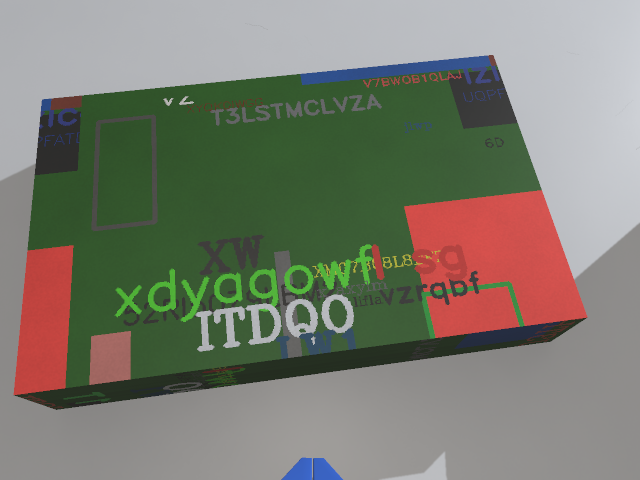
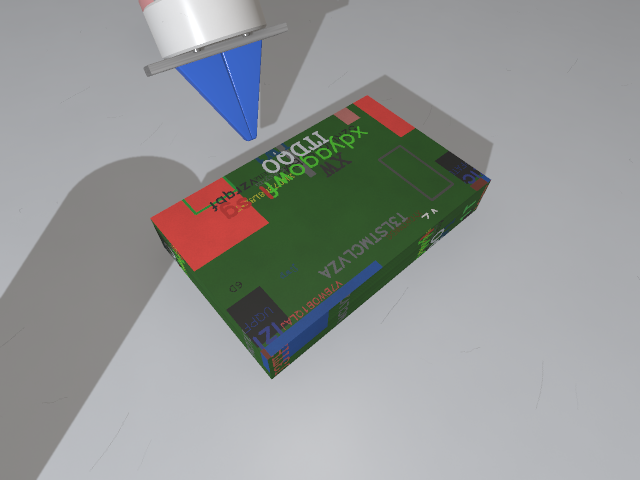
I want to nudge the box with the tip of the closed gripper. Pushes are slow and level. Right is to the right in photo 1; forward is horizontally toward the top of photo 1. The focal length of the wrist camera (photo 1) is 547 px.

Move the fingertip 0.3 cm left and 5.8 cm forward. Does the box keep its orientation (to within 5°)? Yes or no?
Yes
